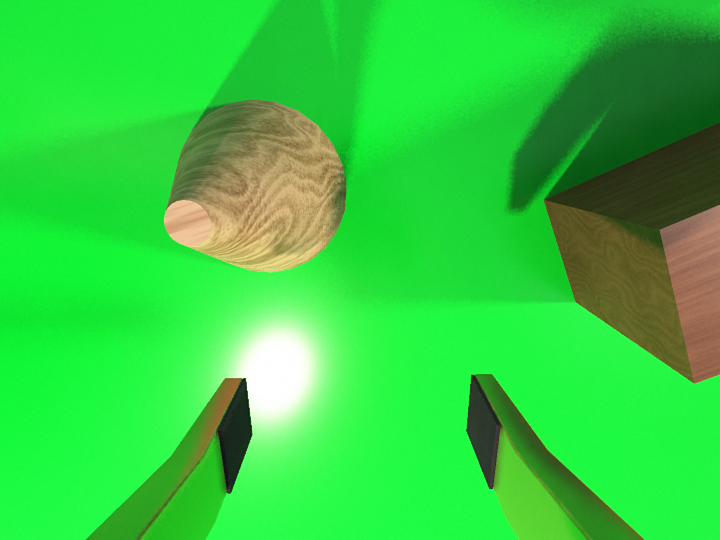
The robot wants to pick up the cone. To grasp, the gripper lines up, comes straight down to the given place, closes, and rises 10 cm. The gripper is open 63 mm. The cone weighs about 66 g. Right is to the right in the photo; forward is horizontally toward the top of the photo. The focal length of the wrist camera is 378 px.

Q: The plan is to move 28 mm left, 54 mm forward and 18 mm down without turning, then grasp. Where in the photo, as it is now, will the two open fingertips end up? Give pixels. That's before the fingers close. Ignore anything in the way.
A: (155, 209) and (371, 207)

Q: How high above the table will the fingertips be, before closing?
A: 49 mm

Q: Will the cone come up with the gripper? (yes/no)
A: yes
